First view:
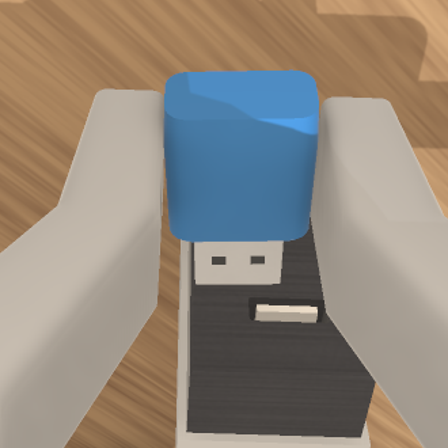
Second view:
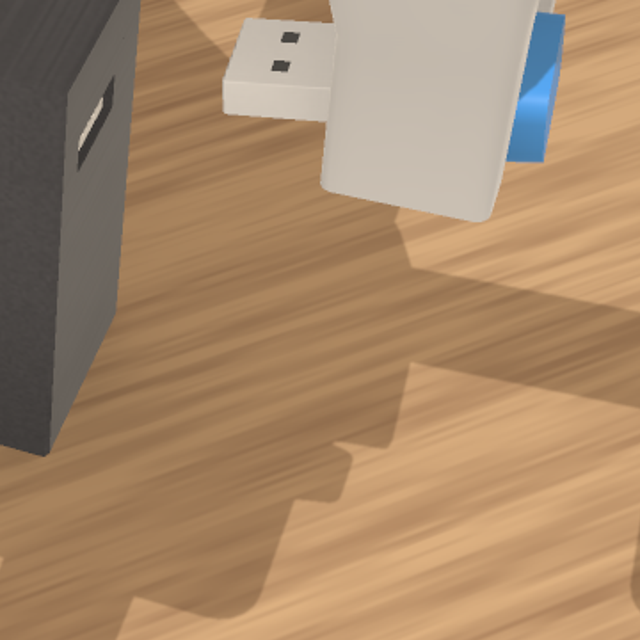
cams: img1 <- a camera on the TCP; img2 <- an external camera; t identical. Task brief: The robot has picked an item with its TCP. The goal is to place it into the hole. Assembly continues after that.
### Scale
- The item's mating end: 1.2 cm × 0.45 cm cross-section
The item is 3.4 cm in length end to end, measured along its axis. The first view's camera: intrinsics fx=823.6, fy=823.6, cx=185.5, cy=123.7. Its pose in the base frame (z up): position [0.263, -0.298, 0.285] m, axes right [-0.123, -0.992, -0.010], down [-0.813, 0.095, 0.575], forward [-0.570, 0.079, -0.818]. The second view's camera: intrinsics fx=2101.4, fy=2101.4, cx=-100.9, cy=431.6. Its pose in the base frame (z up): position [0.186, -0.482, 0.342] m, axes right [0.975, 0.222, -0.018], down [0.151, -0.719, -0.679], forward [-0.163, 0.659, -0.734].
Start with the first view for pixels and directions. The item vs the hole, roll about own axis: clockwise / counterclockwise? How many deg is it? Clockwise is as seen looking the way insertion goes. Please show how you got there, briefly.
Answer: Across its tip, its midline runs from (195,272) to (279,272)
Matched to the hole, that would run from (195,272) to (279,272)
So it's rolled about 0°
Answer: 0°
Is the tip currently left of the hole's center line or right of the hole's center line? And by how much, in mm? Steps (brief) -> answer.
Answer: Tip at (237,272), hole at (288,309)
Gap along the axis ≈ 12.5 mm
Pushed straight in, it lands at (231,331)
Its miss has a component of 53.6 px left
Scale that way ≈ 6.53 px/mm
Offset = 53.6 / 6.53 = 8.2 mm
Answer: 8.2 mm left
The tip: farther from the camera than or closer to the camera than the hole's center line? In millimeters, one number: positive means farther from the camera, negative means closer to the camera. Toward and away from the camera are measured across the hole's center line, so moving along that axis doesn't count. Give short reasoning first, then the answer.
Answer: The first view: tip at (237,272), hole at (288,309)
The second view: tip at (233,65), hole at (96,123)
Let g be the gap along the axis, d the offset away from the first view's camera, and s the offset to the right in the first view
s ≈ -8.2 mm
In the first view it looks 3.8 mm out along the axis: 0.68 g + 0.73 d + 0.03 s = 3.8
In the second view it looks 13.1 mm out along the axis: 0.98 g + 0.11 d - 0.18 s = 13.1
Solving: g = 12.6 mm, d = -6.1 mm
Answer: -6.1
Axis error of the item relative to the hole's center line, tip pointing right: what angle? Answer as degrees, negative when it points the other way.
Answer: 2
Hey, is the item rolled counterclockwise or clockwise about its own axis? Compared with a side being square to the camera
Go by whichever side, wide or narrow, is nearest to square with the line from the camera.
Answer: counterclockwise
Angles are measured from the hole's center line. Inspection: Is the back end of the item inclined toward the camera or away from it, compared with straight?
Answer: The back end is inclined 8° toward the camera.
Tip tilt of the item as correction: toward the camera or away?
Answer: As correction, the tip should be tilted 8° toward the camera.
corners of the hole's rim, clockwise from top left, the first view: (248,296), (325,299), (329,322), (249,320)
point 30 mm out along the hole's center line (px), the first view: (311,157)
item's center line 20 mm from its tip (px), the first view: (239,175)
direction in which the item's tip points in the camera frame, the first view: [0.03, 0.73, 0.68]
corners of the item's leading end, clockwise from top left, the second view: (244,16), (245,50), (222,115), (221,80)
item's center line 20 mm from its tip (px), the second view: (420,78)
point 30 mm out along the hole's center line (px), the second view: (366,186)
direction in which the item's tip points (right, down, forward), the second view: [-0.94, -0.13, 0.32]
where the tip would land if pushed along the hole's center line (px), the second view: (124,40)
